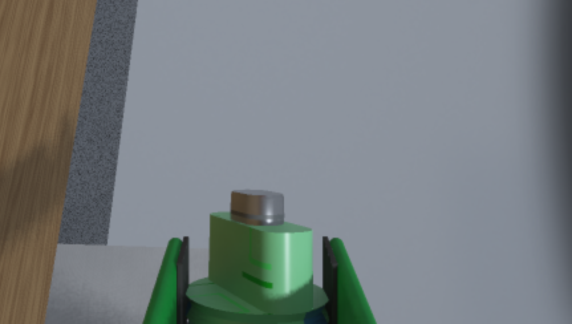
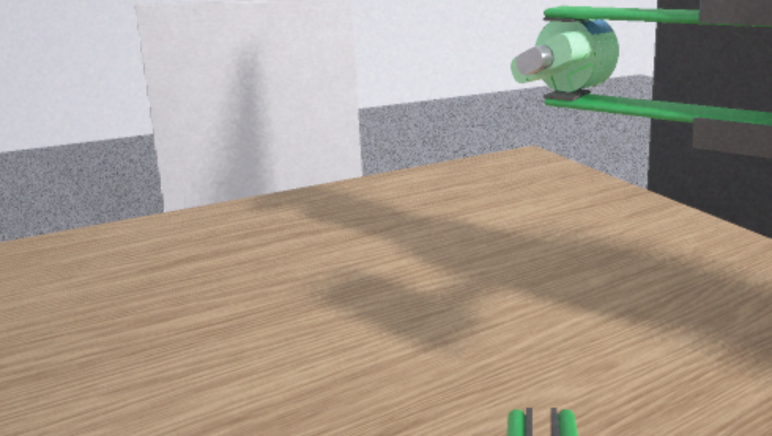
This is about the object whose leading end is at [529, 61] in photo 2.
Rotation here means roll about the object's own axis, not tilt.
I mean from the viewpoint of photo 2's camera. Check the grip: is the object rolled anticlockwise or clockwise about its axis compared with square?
anticlockwise

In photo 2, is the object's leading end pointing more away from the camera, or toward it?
toward

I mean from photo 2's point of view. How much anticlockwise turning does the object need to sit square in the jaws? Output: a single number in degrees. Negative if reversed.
-26
